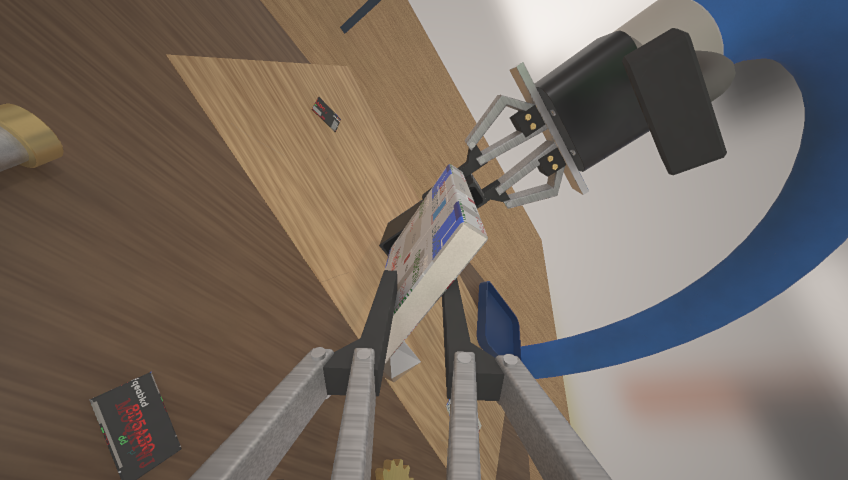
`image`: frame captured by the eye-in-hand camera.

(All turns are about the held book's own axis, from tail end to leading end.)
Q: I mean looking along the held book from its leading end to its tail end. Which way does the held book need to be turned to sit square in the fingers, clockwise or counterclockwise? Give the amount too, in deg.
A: clockwise, 31 degrees
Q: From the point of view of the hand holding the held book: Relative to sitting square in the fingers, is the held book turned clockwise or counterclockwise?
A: clockwise
